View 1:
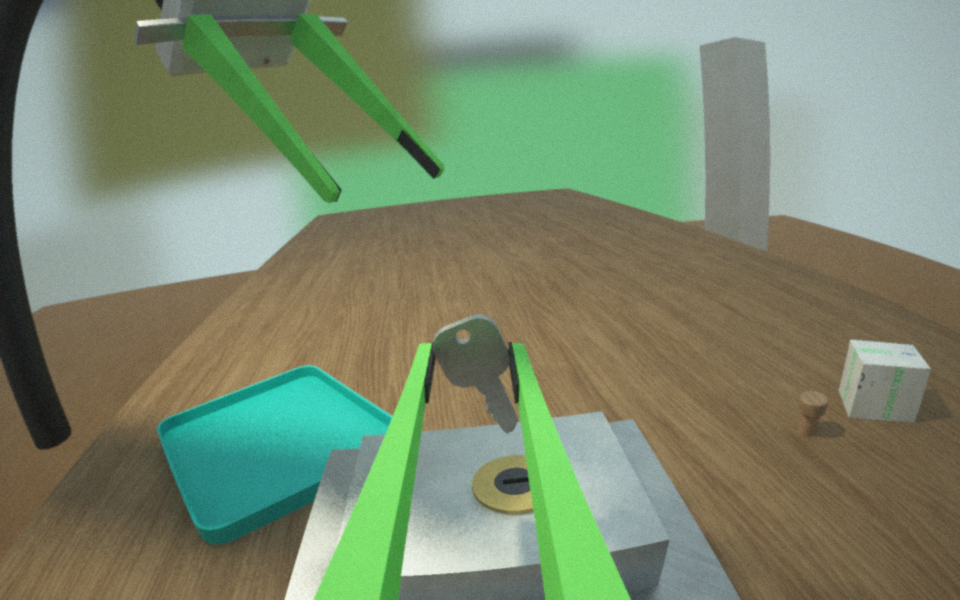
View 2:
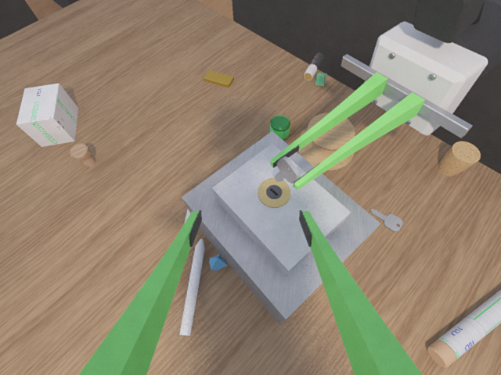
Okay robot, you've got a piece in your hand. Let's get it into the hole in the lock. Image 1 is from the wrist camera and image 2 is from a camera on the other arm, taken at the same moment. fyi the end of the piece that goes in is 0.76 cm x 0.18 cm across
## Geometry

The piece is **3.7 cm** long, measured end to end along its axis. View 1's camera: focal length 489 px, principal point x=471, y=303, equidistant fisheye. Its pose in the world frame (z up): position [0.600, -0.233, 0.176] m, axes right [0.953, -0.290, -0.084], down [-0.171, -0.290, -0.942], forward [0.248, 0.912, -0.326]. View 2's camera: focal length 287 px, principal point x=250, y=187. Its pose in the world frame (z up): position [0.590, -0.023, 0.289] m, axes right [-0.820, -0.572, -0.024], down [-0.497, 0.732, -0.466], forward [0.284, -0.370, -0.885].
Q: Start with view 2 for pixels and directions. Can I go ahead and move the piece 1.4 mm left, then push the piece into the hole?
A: Not yet. Tilt the piece's rear end 14° left and 13° away from the camera, pivoting on its bottom. Twist it 3° counterclockwise, as seen from its rear end. Then make that move, and push it straight in.
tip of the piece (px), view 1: x=509, y=430
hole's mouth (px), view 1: x=515, y=480
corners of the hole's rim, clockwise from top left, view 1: x=502, y=480, x=527, y=477, x=529, y=481, x=503, y=484
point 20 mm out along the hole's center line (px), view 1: x=513, y=429
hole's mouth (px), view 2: x=274, y=192
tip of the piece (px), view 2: x=277, y=180
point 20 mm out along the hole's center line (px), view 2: x=275, y=180
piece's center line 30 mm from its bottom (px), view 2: x=289, y=169
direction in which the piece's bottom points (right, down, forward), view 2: [-0.18, 0.23, 0.96]
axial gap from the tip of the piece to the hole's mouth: 20.2 mm
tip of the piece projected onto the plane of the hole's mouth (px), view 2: x=275, y=192
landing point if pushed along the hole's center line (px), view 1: x=512, y=483

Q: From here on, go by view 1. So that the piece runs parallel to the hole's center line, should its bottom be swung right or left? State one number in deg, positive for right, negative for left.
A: -19

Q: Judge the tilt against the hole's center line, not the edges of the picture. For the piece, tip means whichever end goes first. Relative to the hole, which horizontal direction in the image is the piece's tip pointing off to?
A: Right
